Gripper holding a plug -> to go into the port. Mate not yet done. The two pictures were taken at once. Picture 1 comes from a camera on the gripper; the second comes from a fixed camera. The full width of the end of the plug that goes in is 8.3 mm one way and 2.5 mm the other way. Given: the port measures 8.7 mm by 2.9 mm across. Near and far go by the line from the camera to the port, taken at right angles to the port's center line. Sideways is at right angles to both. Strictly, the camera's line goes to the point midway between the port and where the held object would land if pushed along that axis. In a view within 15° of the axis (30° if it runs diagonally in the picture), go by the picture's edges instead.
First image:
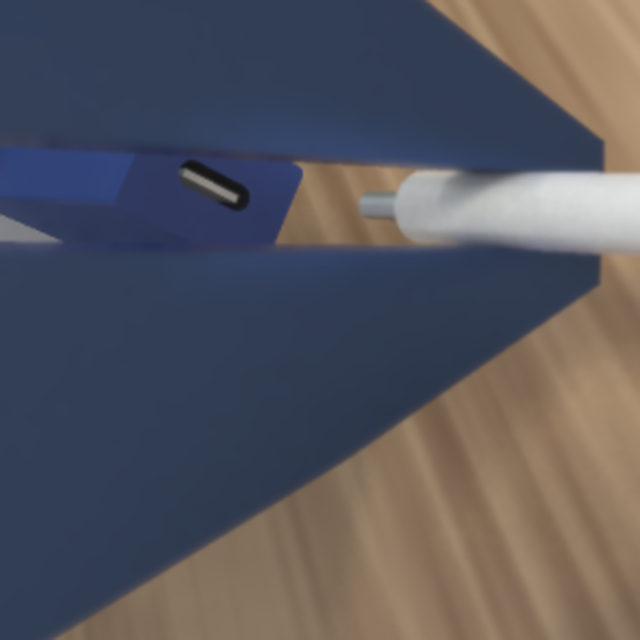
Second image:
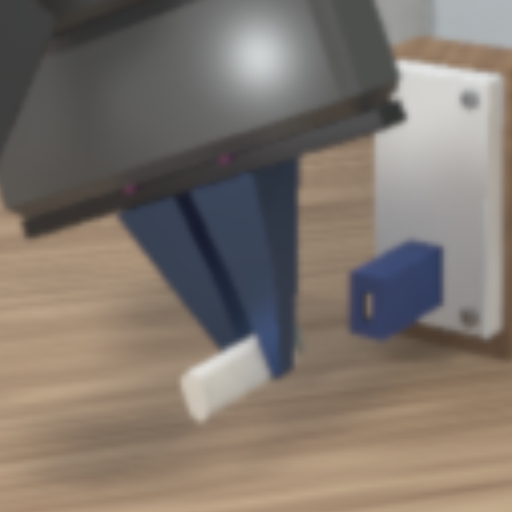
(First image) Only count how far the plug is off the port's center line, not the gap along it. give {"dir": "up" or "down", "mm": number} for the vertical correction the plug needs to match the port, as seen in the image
{"dir": "up", "mm": 1}
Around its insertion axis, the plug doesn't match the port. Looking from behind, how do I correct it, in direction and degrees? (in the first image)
Clockwise by 23°
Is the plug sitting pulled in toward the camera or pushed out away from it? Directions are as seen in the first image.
Pulled in toward the camera, 2 mm.
